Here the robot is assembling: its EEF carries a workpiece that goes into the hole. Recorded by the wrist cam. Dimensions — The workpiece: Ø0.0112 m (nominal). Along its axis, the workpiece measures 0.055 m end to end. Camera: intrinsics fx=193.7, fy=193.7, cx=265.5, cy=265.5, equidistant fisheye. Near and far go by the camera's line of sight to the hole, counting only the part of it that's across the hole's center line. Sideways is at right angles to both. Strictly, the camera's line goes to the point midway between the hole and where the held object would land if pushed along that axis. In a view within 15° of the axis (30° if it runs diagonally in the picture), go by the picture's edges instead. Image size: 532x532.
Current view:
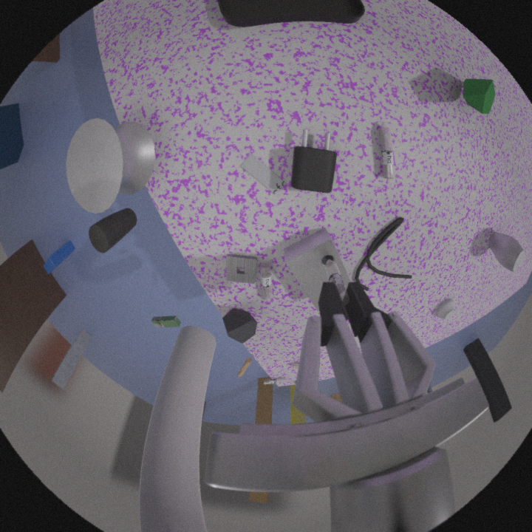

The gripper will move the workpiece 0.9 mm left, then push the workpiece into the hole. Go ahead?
Yes. It's already straight, so go ahead.
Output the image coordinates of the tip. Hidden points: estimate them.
(328, 260)
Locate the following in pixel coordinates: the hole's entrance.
(328, 261)
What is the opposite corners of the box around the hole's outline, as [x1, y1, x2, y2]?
[322, 255, 334, 266]
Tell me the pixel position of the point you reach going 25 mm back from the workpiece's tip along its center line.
(334, 276)
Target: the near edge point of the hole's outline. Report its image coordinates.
(326, 256)
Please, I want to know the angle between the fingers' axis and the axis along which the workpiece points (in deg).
3
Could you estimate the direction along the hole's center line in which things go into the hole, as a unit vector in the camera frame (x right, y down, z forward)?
[0.04, -0.55, 0.83]
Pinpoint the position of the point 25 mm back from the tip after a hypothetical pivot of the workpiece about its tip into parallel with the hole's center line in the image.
(335, 276)
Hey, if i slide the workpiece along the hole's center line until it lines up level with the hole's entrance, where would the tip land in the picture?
(328, 260)
